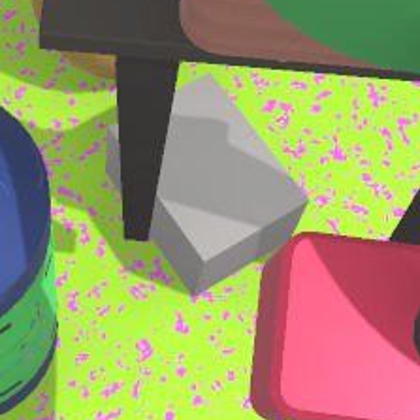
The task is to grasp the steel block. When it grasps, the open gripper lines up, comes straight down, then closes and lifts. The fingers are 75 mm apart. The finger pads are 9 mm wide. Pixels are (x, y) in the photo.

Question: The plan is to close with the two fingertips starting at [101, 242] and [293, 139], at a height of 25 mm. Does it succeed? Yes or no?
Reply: Yes
